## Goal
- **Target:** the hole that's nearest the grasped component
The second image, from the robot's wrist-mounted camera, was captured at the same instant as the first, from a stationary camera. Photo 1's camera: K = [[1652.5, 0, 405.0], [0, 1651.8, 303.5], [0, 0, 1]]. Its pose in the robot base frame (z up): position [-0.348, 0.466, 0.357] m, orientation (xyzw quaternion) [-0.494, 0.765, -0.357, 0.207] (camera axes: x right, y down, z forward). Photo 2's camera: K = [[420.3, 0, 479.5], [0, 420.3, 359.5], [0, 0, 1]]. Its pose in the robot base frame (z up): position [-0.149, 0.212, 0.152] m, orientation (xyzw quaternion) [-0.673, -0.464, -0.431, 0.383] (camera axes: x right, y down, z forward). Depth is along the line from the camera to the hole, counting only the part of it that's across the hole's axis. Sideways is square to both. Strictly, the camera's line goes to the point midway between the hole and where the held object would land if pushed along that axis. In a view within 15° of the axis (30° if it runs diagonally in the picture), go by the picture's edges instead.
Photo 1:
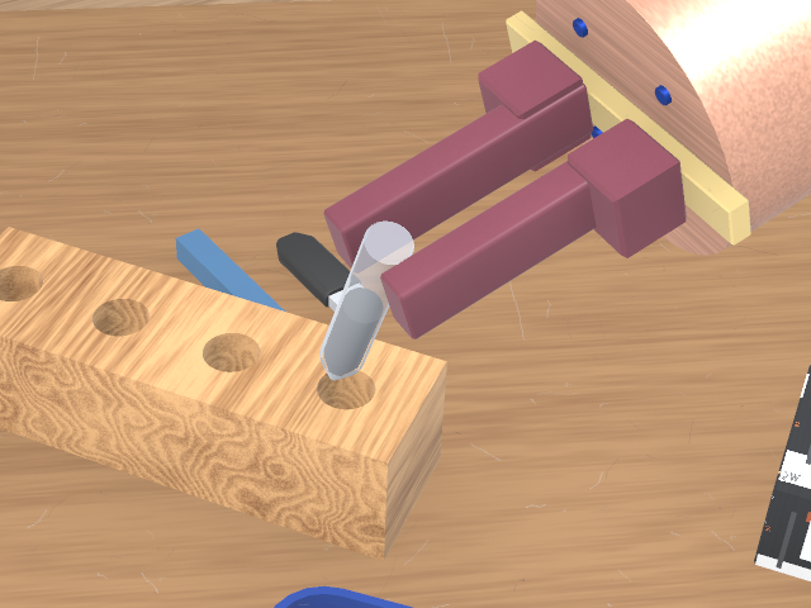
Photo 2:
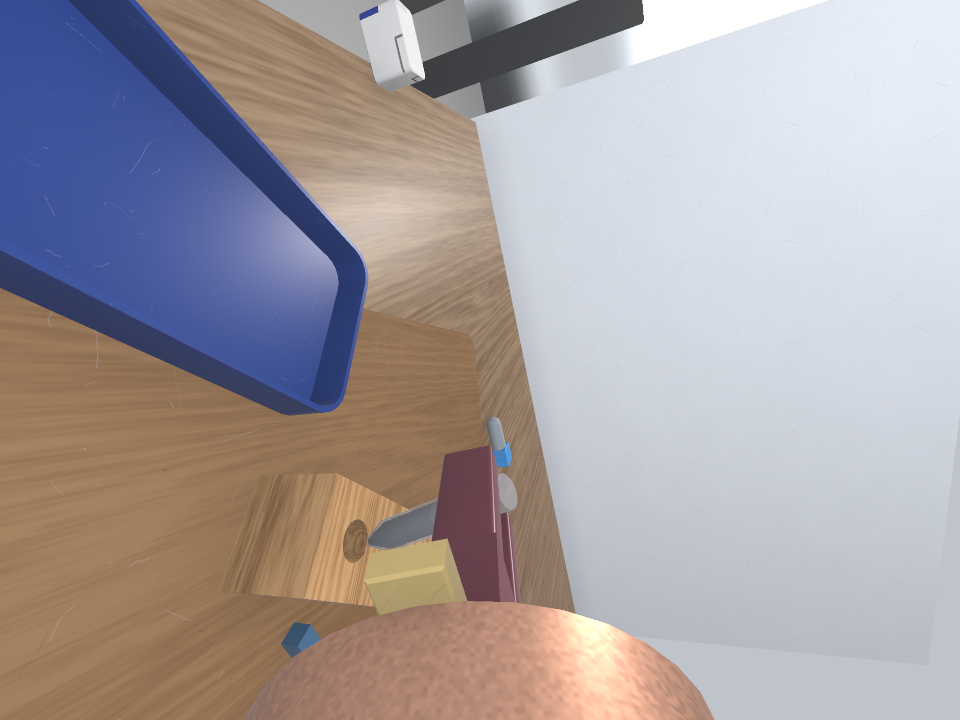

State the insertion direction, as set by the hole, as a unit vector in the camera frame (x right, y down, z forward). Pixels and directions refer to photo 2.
[-0.94, 0.12, 0.33]
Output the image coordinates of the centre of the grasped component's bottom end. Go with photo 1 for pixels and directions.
(334, 375)
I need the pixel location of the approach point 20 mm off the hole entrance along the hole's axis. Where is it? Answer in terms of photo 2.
(399, 542)
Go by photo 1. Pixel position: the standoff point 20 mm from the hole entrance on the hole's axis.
(347, 334)
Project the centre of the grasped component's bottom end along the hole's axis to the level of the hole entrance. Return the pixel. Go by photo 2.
(360, 541)
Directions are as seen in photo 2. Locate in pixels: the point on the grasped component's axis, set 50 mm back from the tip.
(464, 507)
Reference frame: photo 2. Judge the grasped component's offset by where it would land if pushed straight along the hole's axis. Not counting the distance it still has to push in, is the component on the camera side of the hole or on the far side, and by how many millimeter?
On the far side, 4 mm.
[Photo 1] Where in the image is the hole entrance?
(346, 388)
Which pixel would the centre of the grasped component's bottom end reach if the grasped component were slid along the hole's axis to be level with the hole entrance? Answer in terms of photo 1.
(334, 385)
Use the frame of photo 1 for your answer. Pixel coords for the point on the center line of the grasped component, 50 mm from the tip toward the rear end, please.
(372, 282)
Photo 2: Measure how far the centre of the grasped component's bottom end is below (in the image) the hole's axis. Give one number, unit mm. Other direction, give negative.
0
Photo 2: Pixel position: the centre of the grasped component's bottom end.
(368, 541)
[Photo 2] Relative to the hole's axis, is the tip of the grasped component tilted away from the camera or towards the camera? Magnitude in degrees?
away, 16°
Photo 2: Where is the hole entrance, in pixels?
(355, 540)
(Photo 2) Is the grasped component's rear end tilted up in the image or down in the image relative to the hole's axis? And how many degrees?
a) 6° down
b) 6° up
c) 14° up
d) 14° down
c
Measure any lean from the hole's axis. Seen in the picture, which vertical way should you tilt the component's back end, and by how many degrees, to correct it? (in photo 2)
Down, 14°
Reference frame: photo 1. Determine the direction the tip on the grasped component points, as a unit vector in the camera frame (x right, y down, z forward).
[-0.23, 0.50, 0.84]
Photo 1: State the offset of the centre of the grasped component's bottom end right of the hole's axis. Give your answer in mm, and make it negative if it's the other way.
-3
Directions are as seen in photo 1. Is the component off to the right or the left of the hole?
It's off to the left.
